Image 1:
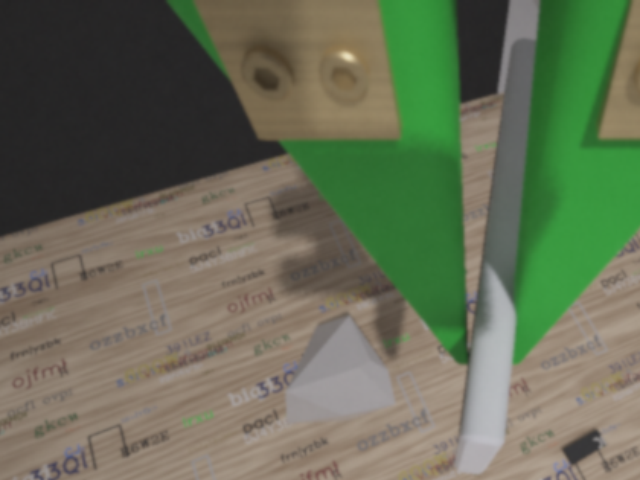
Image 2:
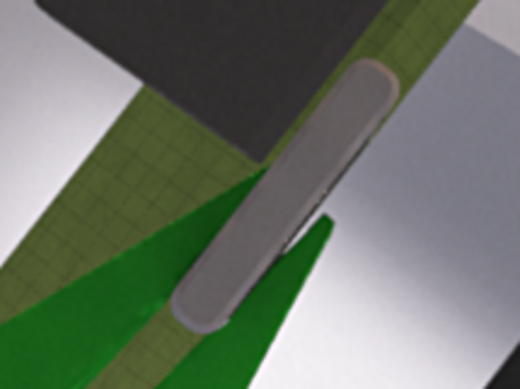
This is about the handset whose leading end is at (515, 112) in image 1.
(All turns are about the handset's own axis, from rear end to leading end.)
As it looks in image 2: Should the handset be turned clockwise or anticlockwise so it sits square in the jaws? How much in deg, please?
5° clockwise
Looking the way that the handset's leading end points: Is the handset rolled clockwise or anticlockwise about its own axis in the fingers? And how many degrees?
5° clockwise
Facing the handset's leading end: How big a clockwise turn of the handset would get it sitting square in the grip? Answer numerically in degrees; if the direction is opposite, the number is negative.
5
